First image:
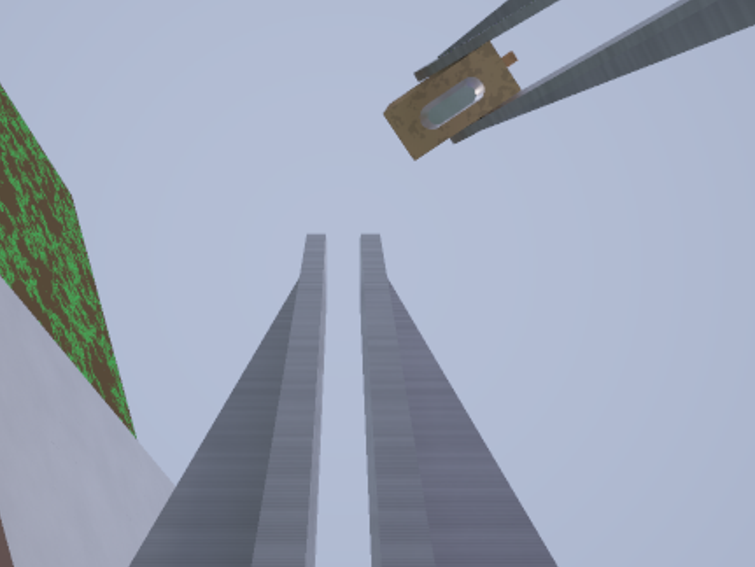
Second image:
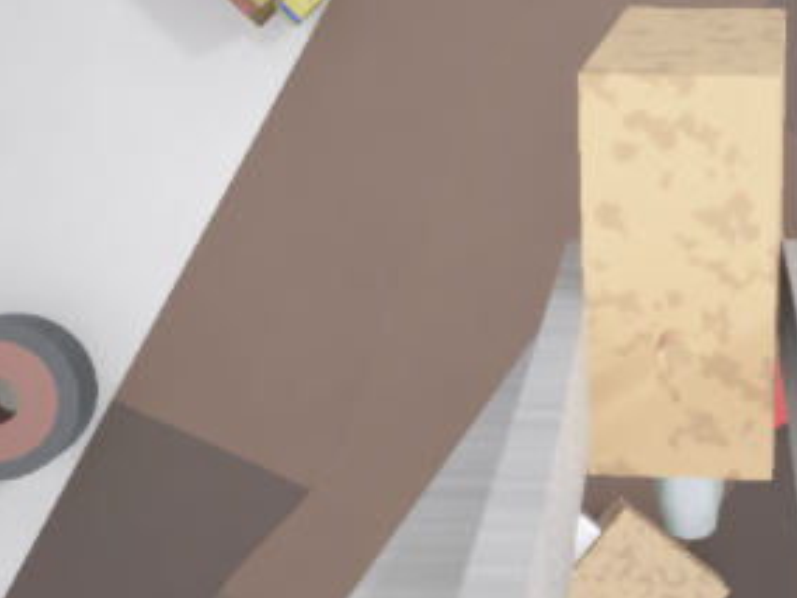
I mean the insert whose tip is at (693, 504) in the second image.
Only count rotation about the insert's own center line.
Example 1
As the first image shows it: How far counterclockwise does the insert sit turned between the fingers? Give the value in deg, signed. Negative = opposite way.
+4

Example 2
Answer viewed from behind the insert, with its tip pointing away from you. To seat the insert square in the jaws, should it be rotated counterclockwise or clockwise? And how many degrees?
Counterclockwise, 4°

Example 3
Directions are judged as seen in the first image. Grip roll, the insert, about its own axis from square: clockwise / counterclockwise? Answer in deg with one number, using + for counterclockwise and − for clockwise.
+4
